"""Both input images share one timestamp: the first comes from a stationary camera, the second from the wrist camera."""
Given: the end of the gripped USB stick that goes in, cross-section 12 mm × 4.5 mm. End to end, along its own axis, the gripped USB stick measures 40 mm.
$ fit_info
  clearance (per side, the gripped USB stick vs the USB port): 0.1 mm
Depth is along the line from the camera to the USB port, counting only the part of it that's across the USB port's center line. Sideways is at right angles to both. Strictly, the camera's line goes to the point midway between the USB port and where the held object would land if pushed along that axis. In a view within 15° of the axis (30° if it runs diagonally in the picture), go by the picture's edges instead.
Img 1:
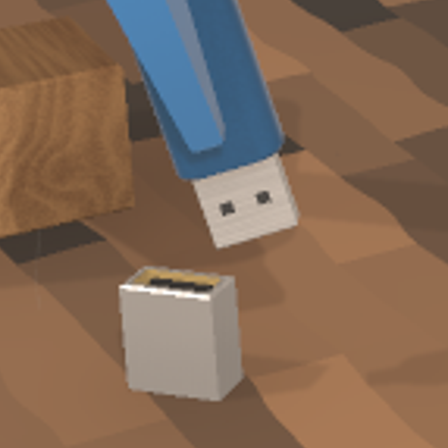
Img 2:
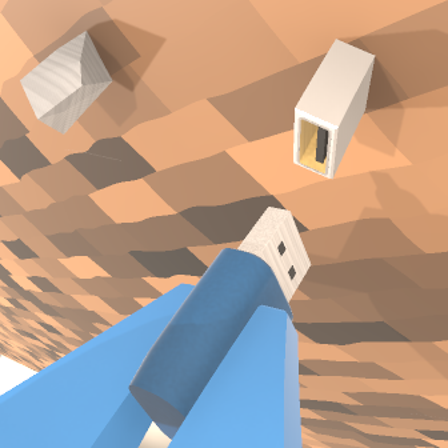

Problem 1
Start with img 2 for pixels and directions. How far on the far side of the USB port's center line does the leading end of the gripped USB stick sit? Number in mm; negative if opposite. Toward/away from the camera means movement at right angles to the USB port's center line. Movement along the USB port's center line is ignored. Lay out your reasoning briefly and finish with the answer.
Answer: Img 2: leading end at (290, 235), USB port at (313, 147)
Img 1: leading end at (258, 231), USB port at (177, 280)
Let g be the gap along the axis, d the offset away from img 2's camera, and s the offset to the right in img 2
s ≈ 2.8 mm
In img 2 it looks 15.3 mm out along the axis: 0.85 g + 0.53 d - 0.01 s = 15.3
In img 1 it looks 5.6 mm out along the axis: 0.9 g - 0.29 d + 0.31 s = 5.6
Solving: g = 9.6 mm, d = 13.5 mm
=> 13.5

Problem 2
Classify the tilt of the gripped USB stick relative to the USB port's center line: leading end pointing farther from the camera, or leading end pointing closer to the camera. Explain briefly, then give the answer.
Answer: If it were straight, the gripped USB stick would be seen about 65° from end-on
It's seen about 54° from end-on
Its rear end leans 65 - 54 = 11° closer to the camera, so its leading end points farther from the camera
=> Farther

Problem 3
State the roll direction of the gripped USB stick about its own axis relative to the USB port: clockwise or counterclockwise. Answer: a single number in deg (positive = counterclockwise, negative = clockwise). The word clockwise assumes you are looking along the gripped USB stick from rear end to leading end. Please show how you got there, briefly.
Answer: Across its leading end, its midline runs from (279, 233) to (301, 238)
Matched to the USB port, that would run from (278, 229) to (302, 242)
So it's rolled about 25° counterclockwise
=> 25

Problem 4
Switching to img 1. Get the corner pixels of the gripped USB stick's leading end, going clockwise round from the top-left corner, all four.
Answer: (218, 237), (299, 213), (298, 225), (216, 250)

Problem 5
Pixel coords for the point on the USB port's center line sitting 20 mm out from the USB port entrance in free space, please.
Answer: (166, 154)

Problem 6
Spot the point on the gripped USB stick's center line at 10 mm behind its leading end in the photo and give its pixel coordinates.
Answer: (236, 170)

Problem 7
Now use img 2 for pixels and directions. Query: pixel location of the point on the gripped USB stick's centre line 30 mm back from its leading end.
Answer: (203, 370)

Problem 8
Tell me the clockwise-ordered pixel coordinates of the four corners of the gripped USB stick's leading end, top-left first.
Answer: (268, 205), (290, 209), (312, 264), (290, 259)

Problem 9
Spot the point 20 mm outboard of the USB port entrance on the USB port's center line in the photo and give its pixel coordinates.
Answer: (263, 250)

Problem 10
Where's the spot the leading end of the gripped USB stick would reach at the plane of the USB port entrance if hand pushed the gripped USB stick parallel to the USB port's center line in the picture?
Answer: (310, 191)

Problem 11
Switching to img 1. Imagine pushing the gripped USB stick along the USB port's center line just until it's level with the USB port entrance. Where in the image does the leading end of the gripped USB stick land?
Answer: (262, 291)

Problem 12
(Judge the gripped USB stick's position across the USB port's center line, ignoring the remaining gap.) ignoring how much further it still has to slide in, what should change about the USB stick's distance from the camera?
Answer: make it farther

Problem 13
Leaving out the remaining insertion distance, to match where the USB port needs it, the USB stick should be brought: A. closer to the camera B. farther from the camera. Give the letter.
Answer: B
